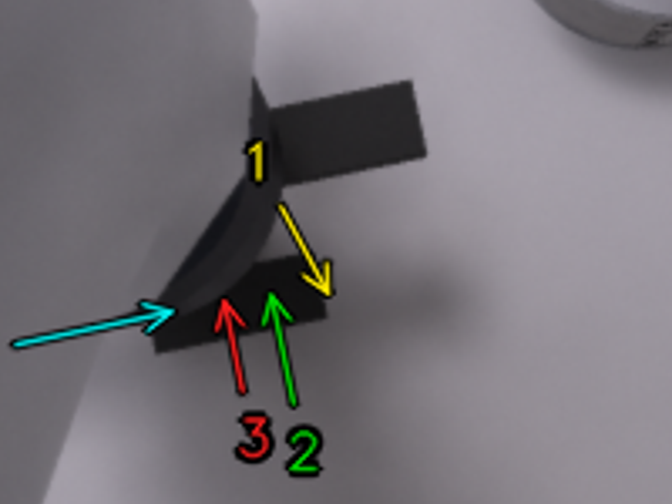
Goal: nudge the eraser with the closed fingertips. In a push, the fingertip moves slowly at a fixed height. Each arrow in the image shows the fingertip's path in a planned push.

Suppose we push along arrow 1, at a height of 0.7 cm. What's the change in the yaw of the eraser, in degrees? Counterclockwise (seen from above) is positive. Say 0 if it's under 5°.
-37
